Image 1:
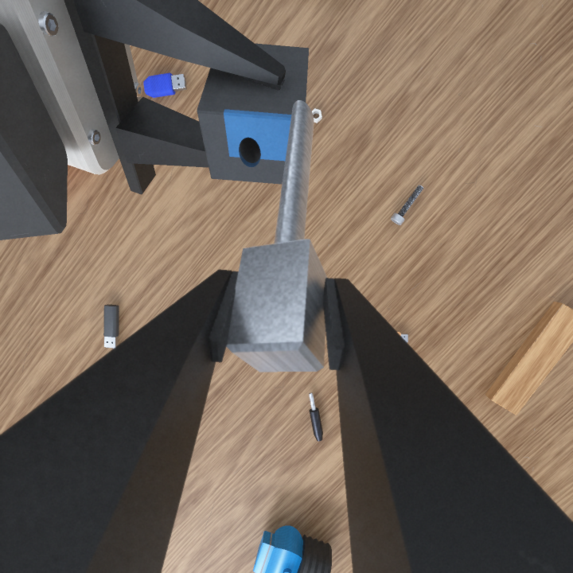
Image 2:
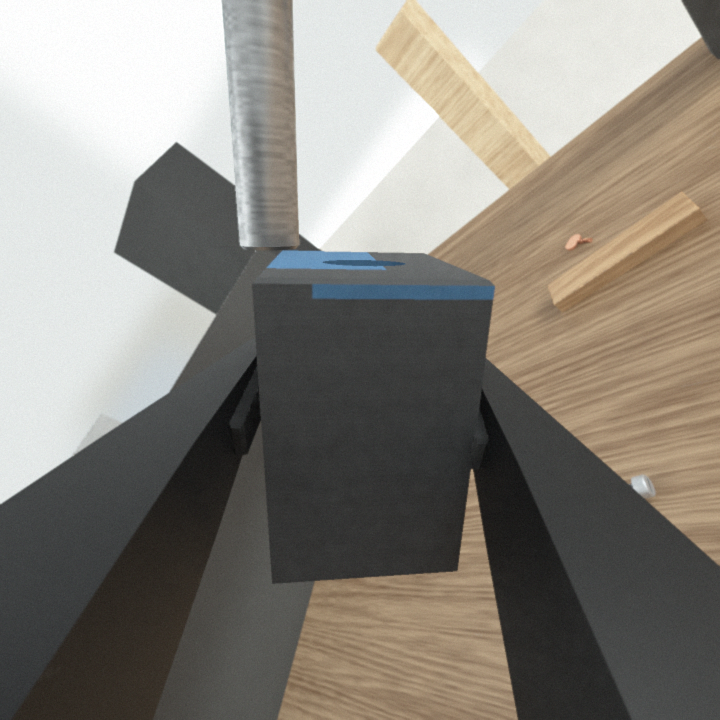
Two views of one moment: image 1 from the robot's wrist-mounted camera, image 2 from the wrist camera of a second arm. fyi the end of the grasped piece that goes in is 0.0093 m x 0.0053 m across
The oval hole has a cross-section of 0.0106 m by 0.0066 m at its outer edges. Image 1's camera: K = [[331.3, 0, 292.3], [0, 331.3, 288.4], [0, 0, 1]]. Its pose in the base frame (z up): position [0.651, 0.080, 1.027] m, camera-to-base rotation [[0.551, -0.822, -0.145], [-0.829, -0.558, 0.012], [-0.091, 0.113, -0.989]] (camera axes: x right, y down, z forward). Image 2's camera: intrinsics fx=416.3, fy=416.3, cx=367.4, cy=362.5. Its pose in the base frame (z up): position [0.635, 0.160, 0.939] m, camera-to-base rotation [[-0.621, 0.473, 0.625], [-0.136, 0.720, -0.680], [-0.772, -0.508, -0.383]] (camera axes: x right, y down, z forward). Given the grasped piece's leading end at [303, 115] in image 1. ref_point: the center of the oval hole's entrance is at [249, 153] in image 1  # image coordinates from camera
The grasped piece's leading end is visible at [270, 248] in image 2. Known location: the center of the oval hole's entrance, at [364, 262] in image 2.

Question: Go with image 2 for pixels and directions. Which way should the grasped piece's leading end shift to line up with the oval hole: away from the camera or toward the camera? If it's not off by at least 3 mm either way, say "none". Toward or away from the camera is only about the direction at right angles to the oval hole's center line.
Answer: Toward
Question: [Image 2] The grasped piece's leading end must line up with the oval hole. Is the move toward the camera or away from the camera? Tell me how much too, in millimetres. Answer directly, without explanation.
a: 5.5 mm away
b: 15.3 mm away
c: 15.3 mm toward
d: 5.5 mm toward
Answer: c
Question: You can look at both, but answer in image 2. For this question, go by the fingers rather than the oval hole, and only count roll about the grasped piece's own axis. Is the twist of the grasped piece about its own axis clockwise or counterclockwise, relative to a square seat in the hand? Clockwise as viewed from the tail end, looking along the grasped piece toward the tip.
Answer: Counterclockwise
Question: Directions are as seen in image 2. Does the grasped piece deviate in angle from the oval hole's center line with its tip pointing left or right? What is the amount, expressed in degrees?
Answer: 0 degrees
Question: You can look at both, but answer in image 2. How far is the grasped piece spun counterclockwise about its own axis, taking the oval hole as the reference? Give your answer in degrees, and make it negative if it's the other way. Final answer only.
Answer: 22
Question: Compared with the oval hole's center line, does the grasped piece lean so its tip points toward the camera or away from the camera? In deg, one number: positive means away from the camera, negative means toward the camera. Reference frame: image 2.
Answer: 2
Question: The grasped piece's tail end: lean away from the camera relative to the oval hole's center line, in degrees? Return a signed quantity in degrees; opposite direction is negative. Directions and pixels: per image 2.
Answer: -2
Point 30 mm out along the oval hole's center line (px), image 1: [236, 231]
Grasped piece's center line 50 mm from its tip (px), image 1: [286, 275]
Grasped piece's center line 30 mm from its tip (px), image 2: [258, 12]
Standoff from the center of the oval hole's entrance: 0.2 mm
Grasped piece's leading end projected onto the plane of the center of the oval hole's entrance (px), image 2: [270, 250]
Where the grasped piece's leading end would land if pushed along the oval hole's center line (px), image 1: [303, 115]
